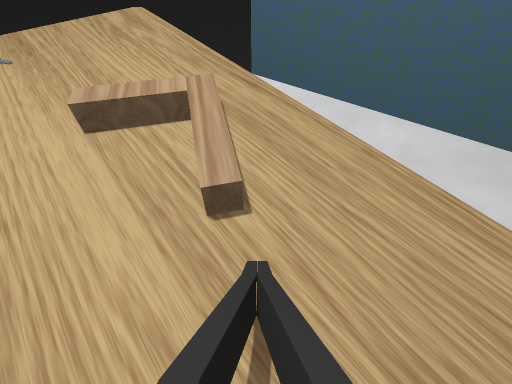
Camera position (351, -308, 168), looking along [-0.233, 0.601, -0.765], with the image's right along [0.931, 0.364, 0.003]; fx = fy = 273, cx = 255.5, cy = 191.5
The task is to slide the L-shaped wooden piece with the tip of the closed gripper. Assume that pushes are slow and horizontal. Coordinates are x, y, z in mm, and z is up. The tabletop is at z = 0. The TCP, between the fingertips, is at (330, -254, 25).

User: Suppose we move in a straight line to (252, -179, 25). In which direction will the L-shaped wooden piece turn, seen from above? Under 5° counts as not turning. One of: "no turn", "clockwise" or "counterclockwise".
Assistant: no turn

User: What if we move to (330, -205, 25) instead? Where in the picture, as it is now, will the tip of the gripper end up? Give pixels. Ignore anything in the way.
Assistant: (284, 211)
